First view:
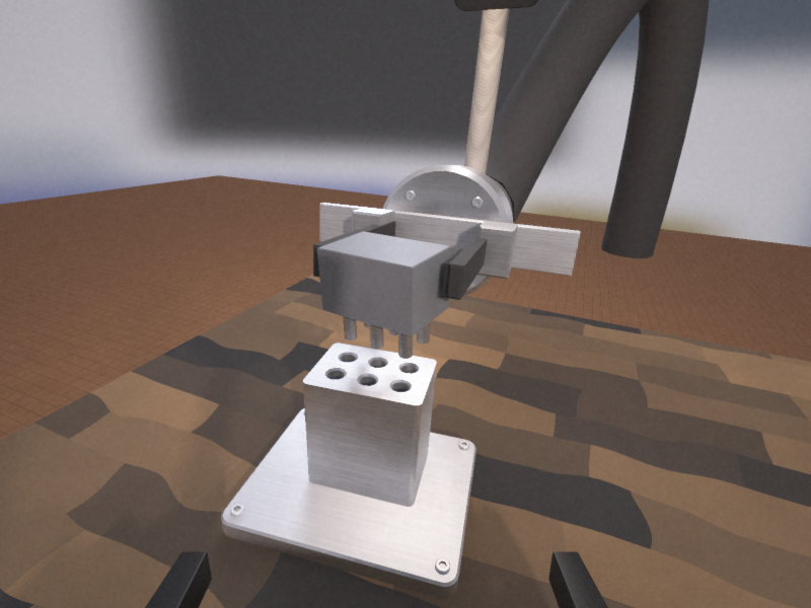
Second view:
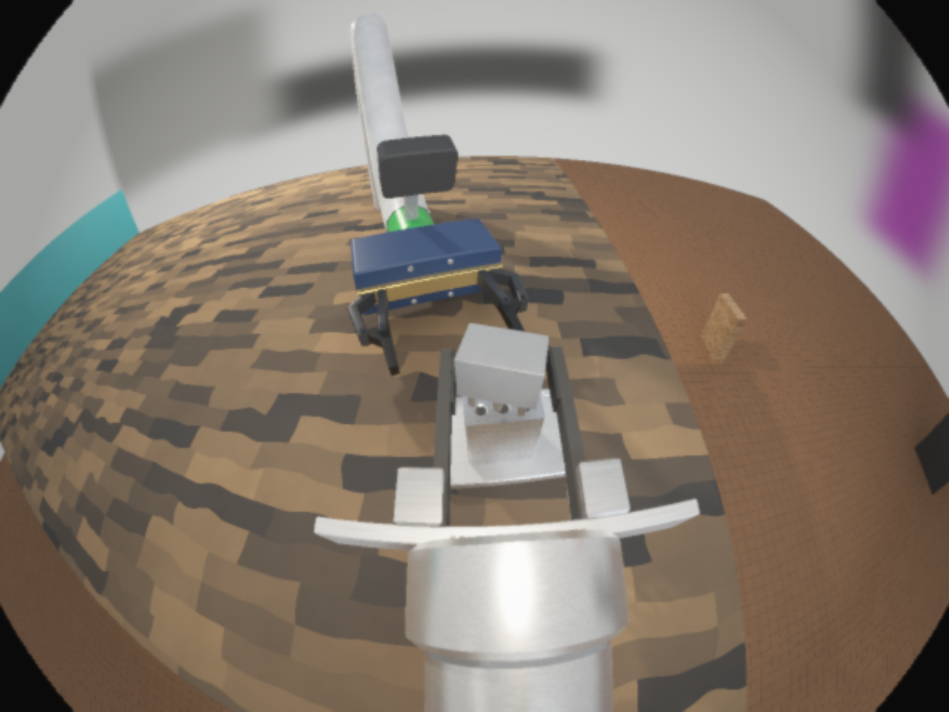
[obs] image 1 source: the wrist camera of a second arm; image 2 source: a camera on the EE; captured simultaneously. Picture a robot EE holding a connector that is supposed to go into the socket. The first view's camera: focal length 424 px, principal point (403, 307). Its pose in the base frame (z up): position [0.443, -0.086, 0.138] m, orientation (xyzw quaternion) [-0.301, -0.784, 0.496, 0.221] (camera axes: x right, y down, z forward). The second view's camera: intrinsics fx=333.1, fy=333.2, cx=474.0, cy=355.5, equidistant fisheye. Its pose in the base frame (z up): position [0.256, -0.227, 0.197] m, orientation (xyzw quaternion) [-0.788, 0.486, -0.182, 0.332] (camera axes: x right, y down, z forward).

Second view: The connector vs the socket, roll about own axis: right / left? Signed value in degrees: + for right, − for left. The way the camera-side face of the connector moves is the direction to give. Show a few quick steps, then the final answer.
Across its lower end, its midline runs from (472, 393) to (525, 403)
Matched to the socket, that would run from (471, 400) to (525, 396)
So it's rolled about 18° left
=> -18

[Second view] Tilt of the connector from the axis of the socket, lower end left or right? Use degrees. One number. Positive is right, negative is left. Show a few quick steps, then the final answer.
Lower end at (498, 398)
30 mm back along its center line: (503, 355)
If it were straight, that would be at (500, 356)
The difference has a component of 3.1 px right
At about 2.3 px/mm, that's 3.1 / 2.3 = 1.3 mm
Its upper end leans asin(1.3 / 30) = 2° that way, so its lower end points left
=> -2

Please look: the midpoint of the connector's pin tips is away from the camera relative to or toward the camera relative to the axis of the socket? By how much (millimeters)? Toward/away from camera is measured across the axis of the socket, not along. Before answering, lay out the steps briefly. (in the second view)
The second view: lower end at (498, 398), socket at (502, 399)
The first view: lower end at (386, 338), socket at (373, 370)
Let g be the gap along the axis, d the offset away from the second view's camera, and s the offset to the right in the second view
s ≈ -1.6 mm
In the second view it looks 0.2 mm out along the axis: 0.6 g + 0.8 d + 0.01 s = 0.2
In the first view it looks 11.6 mm out along the axis: 0.84 g - 0.48 d + 0.24 s = 11.6
Solving: g = 10.1 mm, d = -7.3 mm
=> 7.3 mm toward

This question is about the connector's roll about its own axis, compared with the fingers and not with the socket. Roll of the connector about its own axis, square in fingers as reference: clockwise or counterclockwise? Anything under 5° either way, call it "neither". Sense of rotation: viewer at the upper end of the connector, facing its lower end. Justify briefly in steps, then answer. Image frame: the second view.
Across its lower end, its midline runs from (472, 393) to (525, 403)
Square in the fingers, that would run from (471, 398) to (525, 398)
So it's rolled about 14° clockwise
=> Clockwise
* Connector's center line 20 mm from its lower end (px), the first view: (385, 288)
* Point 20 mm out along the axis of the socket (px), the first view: (374, 321)
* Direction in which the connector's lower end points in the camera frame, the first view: [0.00, 0.91, 0.42]
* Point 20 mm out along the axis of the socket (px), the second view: (503, 374)
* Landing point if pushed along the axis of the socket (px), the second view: (498, 410)
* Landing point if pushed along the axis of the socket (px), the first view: (385, 362)

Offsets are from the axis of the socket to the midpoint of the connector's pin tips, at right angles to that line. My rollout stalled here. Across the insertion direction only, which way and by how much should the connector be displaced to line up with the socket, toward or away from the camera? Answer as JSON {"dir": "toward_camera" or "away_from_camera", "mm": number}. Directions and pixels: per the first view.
{"dir": "toward_camera", "mm": 6.0}

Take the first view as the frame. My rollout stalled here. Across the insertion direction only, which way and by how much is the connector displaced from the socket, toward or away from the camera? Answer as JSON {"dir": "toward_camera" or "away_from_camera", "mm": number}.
{"dir": "away_from_camera", "mm": 6.0}

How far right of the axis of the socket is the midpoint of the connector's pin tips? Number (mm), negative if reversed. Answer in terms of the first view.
4.6
